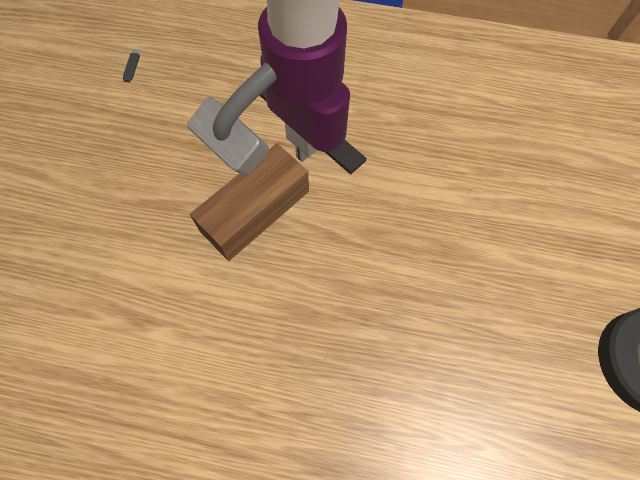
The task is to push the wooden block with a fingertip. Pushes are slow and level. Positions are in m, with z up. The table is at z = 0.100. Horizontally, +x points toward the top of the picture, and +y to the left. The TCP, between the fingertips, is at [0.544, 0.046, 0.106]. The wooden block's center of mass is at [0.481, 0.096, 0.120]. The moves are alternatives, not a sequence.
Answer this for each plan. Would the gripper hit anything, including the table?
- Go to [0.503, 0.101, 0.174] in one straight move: Yes
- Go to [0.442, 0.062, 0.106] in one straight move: Yes
